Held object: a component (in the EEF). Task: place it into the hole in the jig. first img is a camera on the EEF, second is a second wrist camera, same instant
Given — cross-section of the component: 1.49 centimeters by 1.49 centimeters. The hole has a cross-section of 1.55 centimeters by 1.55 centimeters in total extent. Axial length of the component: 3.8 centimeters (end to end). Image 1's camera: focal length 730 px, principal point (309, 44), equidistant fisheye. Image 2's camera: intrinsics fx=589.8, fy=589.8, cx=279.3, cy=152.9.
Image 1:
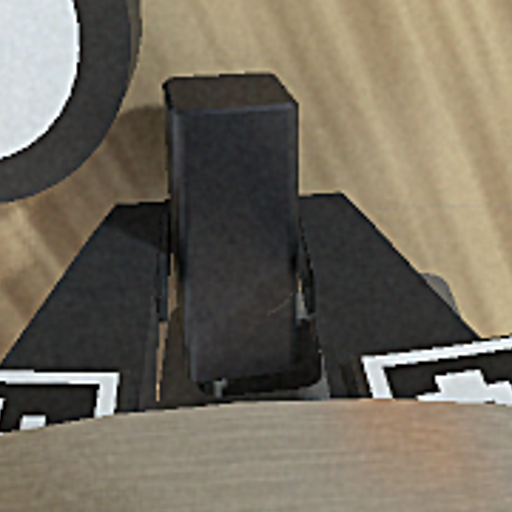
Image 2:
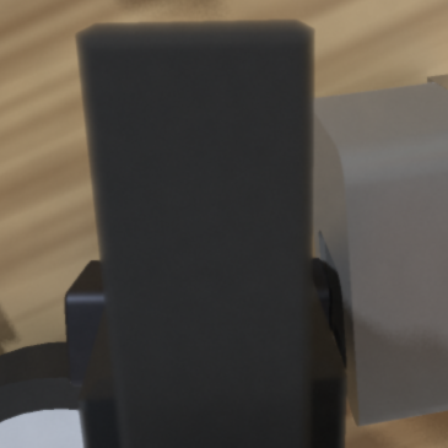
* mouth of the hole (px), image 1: (259, 351)
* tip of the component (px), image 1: (236, 347)
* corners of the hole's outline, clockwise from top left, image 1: (207, 322), (310, 312), (318, 382), (202, 394)
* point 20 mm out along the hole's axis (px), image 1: (238, 235)
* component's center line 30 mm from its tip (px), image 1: (228, 151)
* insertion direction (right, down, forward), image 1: [0.10, 0.95, 0.30]
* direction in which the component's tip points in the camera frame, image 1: [-0.01, 0.98, 0.22]
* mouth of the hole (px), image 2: (332, 297)
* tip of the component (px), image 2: (325, 315)
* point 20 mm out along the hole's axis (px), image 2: (204, 317)
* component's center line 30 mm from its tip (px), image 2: (132, 318)
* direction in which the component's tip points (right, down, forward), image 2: [1.00, 0.00, 0.05]
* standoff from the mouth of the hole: 1.3 mm
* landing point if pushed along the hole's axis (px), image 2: (333, 314)
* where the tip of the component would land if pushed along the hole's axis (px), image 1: (237, 354)
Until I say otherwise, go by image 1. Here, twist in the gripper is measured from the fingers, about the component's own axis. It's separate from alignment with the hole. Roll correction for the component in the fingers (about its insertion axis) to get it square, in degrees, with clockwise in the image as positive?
7.4°
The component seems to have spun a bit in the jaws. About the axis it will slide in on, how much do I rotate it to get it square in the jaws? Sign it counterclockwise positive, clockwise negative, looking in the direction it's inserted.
-7.4°
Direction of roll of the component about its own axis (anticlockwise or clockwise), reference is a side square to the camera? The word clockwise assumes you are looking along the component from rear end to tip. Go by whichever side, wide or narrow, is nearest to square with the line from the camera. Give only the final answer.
anticlockwise
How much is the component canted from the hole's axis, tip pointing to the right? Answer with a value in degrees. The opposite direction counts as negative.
-7.0
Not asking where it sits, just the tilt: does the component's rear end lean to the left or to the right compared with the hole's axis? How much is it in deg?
right, 7.0°
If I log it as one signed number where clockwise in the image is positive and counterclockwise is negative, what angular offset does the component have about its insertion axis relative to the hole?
-10.8°
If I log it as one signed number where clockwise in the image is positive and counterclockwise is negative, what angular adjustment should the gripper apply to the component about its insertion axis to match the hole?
10.8°
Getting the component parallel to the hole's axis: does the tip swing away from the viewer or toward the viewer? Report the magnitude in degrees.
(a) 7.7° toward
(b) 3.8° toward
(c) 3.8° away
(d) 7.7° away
c
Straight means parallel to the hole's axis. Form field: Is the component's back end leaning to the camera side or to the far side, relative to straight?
The back end leans 3.8° to the far side.
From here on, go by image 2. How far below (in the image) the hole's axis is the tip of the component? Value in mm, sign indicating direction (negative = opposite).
2.6
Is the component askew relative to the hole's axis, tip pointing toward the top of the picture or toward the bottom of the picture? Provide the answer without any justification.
down
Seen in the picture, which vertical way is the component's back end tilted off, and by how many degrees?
Up, 8.0°
